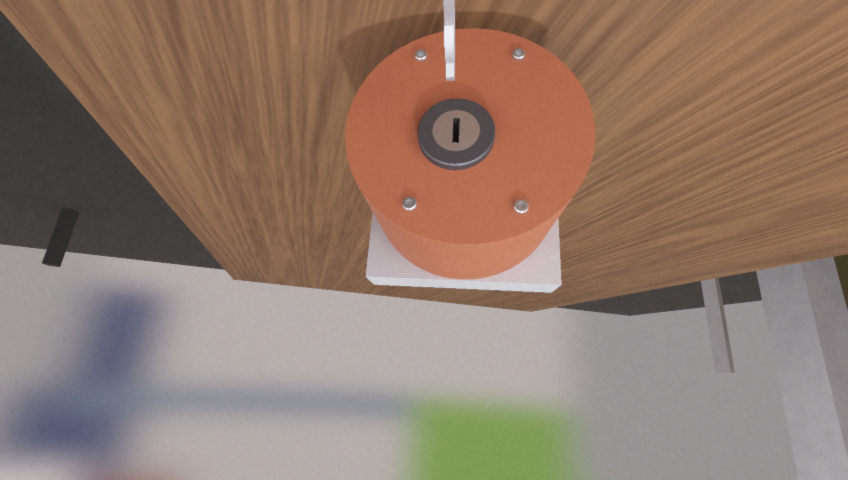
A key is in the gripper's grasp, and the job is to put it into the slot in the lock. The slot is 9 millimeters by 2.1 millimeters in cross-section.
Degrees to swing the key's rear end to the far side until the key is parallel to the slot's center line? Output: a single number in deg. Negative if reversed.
-4
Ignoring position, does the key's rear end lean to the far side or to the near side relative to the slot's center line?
far side
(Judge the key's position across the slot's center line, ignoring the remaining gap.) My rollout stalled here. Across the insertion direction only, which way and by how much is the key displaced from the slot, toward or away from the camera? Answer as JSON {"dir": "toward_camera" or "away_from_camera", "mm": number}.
{"dir": "toward_camera", "mm": 1}
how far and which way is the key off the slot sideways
1 mm left
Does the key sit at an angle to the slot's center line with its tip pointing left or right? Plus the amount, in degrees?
0 degrees
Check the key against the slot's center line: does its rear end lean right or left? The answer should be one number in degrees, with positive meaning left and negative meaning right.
0
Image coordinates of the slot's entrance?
[456, 130]
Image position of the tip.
[450, 76]
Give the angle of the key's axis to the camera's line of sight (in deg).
44 degrees
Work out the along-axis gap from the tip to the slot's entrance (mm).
25 mm
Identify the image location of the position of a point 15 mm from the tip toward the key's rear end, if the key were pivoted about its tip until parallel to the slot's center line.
[449, 27]
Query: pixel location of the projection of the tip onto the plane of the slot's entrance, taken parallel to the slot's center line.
[451, 132]
